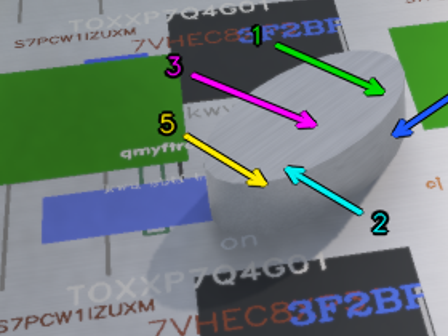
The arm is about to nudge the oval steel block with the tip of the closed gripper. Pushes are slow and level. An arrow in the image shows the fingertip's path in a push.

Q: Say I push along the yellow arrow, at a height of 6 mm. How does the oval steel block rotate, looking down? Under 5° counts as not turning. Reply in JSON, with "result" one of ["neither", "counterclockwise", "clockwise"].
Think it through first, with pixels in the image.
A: The push goes from [186, 136] to [263, 183].
In the image, it goes mostly right.
The center of mass is at [309, 138]. Projected to the push's height, it's at [310, 151].
The push's line passes below the center of mass.
Pushing right, below the center of mass, turns it counterclockwise.
Answer: {"result": "counterclockwise"}
